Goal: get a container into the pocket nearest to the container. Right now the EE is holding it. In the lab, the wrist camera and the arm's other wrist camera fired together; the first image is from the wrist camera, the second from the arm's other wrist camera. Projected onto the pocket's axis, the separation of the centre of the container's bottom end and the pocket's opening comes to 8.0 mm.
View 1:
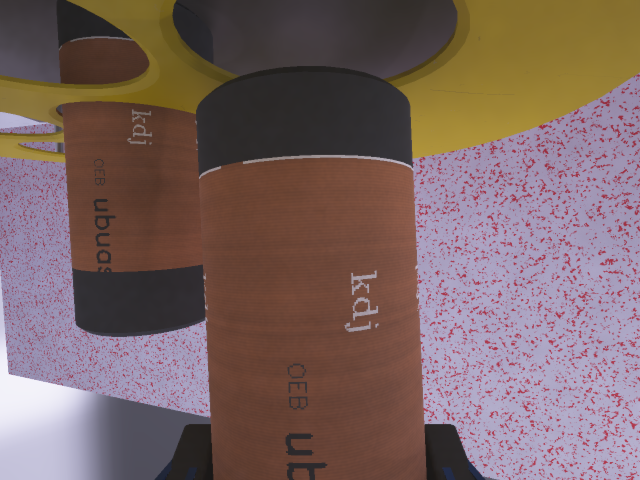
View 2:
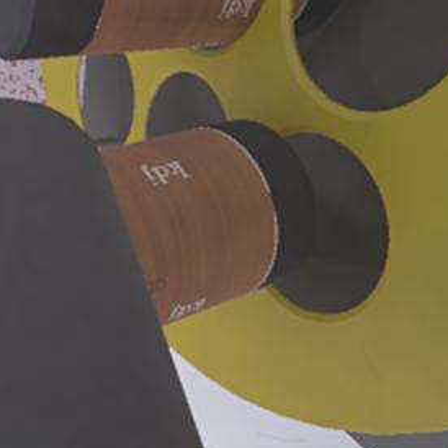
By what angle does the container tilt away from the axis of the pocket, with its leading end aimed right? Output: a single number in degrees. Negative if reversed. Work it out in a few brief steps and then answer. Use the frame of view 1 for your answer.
Leading end at [304, 112]
50 mm back along its center line: [313, 317]
If it were straight, that would be at [304, 313]
The difference has a component of 8.7 px right
At about 4.0 px/mm, that's 8.7 / 4.0 = 2.2 mm
Its back end leans asin(2.2 / 50) = 3° that way, so its leading end points left
Final answer: -3
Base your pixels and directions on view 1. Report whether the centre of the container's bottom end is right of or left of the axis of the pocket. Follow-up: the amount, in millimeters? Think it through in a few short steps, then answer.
Leading end at [304, 112], pocket at [315, 52]
Gap along the axis ≈ 8.0 mm
Pushed straight in, it lands at [304, 78]
Its miss has a component of 11.7 px left
Scale that way ≈ 4.52 px/mm
Offset = 11.7 / 4.52 = 2.6 mm
Final answer: left, 2.6 mm
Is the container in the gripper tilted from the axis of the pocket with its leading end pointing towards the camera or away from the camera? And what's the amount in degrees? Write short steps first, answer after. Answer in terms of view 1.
Leading end at [304, 112]
50 mm back along its center line: [313, 317]
If it were straight, that would be at [304, 313]
The difference has a component of 4.6 px towards the camera
At about 1.21 px/mm, that's 4.6 / 1.21 = 3.8 mm
Its back end leans asin(3.8 / 50) = 4° that way, so its leading end points away from the camera
Final answer: away, 4°
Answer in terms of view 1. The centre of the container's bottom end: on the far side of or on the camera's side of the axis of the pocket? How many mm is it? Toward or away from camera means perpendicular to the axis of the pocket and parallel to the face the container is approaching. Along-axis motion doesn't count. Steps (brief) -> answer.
View 1: leading end at [304, 112], pocket at [315, 52]
View 2: leading end at [252, 201], pocket at [303, 225]
Let g be the gap along the axis, d the offset away from view 1's camera, and s the offset to the right in view 1
s ≈ -2.6 mm
In view 1 it looks 12.8 mm out along the axis: 0.92 g + 0.4 d + 0.01 s = 12.8
In view 2 it looks -10.4 mm across the axis (down is positive): -0.61 d + 0.79 s = -10.4
Solving: g = 8.0 mm, d = 13.7 mm
Final answer: far side, 13.7 mm
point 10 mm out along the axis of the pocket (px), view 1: [315, 103]
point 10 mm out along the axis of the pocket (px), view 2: [277, 231]
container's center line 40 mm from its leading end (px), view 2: [143, 234]
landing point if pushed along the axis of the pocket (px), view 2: [272, 197]
